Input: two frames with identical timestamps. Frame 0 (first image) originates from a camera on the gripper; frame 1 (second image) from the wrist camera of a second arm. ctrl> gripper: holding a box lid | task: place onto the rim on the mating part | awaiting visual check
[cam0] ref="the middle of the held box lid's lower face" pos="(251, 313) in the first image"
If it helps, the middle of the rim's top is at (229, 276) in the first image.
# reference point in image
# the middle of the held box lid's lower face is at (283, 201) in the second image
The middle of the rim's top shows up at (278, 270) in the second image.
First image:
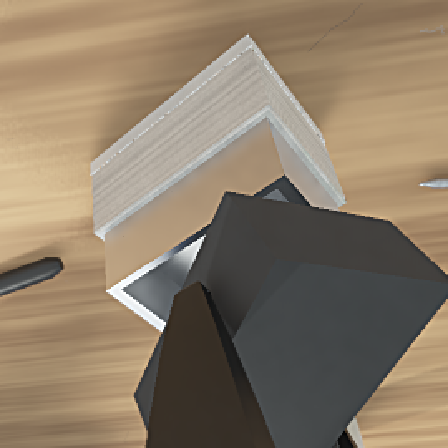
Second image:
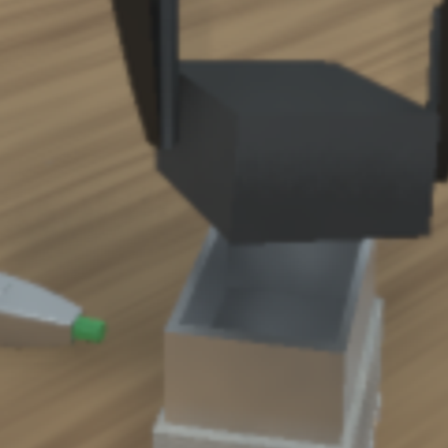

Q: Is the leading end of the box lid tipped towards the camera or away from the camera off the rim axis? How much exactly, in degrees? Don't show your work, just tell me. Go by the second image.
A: Towards, 15°

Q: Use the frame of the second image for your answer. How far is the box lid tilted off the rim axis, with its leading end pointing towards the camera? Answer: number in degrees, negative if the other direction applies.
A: 15

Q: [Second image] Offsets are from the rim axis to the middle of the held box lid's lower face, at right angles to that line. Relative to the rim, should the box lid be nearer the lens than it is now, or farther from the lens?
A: Nearer

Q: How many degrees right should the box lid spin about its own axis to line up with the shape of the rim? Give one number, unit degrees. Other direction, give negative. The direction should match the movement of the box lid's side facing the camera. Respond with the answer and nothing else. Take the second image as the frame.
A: -29

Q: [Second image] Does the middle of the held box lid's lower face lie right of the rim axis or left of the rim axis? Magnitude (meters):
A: Right, 0.0006 m

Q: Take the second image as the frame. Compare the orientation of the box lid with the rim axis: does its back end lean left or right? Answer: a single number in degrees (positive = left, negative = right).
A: -3

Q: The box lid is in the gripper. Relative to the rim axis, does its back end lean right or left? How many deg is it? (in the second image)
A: Right, 3°

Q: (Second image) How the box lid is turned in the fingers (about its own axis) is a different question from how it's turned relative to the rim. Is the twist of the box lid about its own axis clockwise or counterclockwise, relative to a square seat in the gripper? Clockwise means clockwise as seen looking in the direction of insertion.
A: Counterclockwise

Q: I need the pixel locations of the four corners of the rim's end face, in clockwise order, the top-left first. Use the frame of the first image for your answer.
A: (106, 291), (284, 174), (358, 261), (188, 351)

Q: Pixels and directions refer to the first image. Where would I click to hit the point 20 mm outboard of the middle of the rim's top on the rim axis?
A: (244, 351)

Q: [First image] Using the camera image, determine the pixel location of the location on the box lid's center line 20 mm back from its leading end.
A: (295, 383)

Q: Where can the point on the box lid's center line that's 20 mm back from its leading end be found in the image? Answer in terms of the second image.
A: (291, 87)

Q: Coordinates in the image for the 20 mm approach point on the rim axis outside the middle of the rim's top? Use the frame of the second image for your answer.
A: (280, 168)

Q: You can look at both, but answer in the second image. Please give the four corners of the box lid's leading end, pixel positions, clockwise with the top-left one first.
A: (154, 169), (326, 166), (430, 238), (229, 245)

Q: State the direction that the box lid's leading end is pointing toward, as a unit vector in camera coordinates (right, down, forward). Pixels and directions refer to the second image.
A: [-0.07, 1.00, 0.05]

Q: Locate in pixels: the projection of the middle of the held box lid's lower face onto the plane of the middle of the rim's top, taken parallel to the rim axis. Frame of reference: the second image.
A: (282, 261)

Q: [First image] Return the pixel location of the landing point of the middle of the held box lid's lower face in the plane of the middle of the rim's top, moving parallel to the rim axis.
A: (241, 269)
